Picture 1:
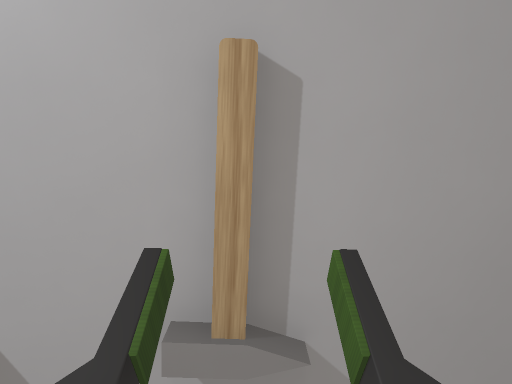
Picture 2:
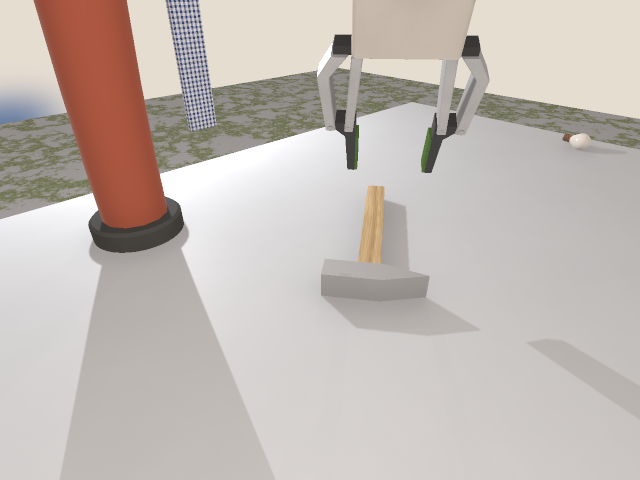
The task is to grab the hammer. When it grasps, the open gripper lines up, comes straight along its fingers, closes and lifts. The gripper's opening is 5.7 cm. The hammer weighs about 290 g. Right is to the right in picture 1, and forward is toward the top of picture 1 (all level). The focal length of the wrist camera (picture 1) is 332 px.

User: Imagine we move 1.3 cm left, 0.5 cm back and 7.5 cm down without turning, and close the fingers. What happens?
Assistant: It's held firmly, and lifts cleanly.

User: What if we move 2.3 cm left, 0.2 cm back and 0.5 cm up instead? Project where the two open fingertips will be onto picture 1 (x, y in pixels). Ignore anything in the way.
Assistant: (103, 275) and (267, 276)

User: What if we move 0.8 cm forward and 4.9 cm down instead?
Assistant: (194, 212) and (307, 213)
